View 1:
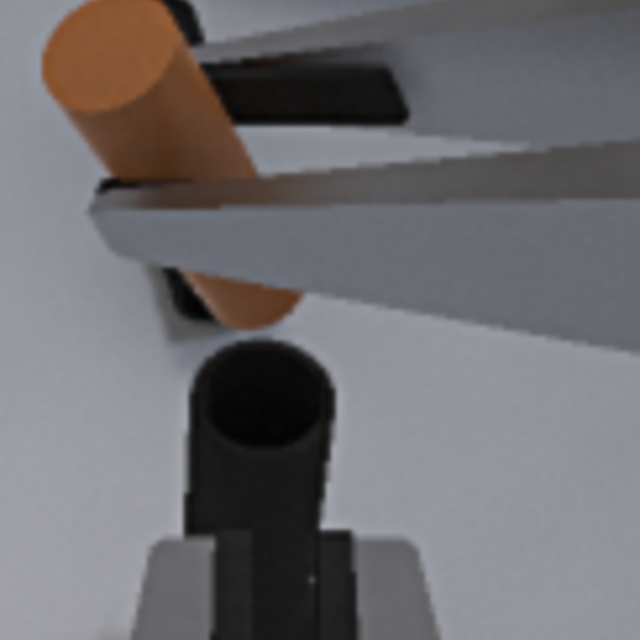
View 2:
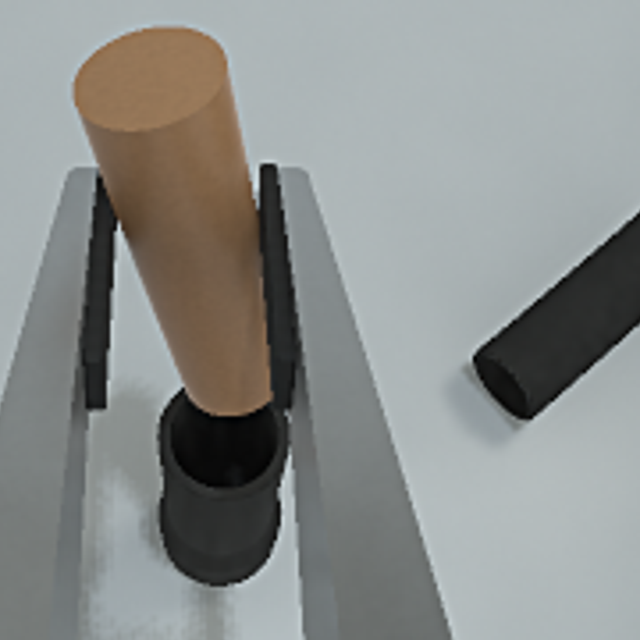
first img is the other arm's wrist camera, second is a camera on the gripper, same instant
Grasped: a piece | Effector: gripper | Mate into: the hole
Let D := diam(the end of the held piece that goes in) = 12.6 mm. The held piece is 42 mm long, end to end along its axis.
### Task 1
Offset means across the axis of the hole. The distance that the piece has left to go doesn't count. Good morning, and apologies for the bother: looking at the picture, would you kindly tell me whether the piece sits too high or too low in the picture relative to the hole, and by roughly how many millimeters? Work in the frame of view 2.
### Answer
Too high, by 2.0 mm
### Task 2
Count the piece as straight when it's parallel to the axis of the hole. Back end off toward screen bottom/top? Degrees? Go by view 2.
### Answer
Toward screen top, 19°
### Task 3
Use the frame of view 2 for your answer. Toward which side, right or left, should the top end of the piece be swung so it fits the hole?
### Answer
right
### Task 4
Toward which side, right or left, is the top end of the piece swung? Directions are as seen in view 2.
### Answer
left
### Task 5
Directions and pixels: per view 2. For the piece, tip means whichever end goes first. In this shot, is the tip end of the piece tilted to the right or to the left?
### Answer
It's tilted to the right.
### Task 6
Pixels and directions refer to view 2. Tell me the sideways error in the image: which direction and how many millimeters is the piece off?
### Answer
Right, 0.8 mm
